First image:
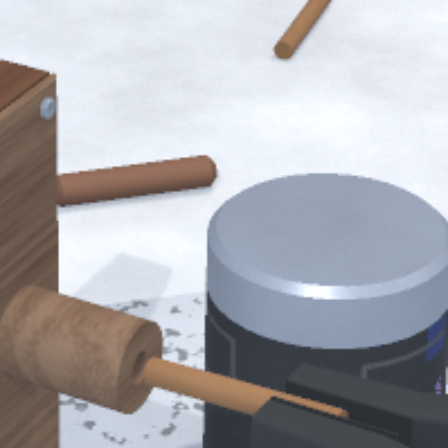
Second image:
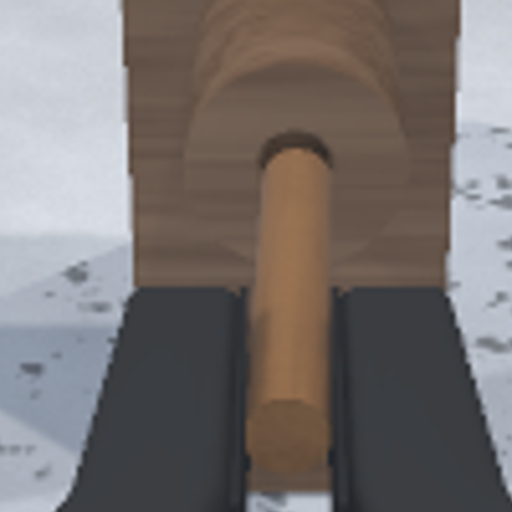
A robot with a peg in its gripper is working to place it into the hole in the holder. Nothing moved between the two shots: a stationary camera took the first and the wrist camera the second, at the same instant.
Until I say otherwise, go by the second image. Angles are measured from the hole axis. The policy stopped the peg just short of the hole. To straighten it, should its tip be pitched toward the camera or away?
Its tip should be pitched toward the camera.
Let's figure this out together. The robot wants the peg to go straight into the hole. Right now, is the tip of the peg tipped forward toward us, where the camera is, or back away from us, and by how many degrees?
Back away from us, 2 degrees.
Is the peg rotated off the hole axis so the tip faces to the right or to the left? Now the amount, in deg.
1° right
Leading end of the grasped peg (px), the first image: [150, 370]
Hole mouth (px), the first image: [140, 367]
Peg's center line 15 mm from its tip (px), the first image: [212, 388]
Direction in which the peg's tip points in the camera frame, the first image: [-0.84, -0.18, 0.51]
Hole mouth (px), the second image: [296, 168]
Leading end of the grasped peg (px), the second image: [296, 181]
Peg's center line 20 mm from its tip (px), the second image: [293, 279]
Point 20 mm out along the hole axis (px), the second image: [296, 273]
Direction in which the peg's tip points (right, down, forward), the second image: [0.02, -0.48, 0.88]
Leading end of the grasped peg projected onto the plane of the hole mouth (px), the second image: [296, 168]
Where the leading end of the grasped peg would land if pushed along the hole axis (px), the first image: [140, 367]
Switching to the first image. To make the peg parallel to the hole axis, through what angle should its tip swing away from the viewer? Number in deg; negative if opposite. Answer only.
-2
